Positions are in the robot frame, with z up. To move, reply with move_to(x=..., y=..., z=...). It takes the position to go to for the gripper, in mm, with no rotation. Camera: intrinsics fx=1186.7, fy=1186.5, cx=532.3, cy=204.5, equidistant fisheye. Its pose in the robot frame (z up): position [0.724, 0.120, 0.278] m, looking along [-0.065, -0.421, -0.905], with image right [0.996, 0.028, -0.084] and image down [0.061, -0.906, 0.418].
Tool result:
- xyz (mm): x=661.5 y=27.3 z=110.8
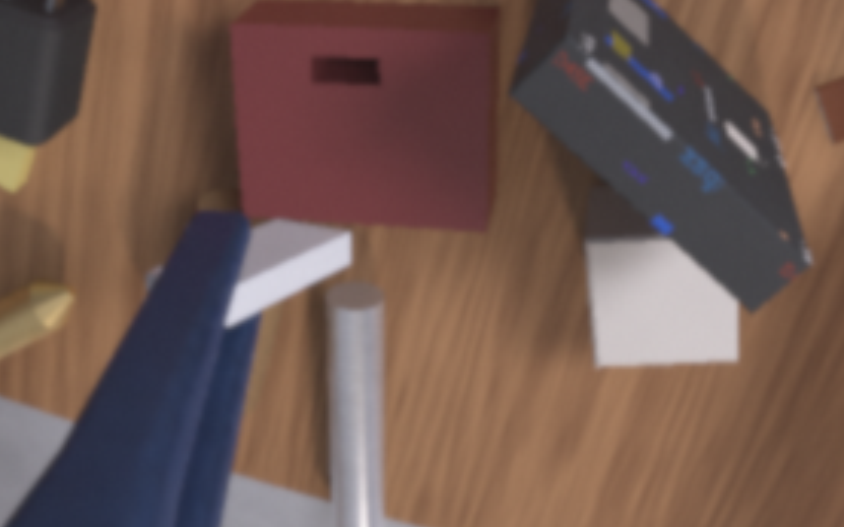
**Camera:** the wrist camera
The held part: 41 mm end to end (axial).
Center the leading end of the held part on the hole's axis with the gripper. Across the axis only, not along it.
move_to(x=653.3, y=39.4, z=110.8)
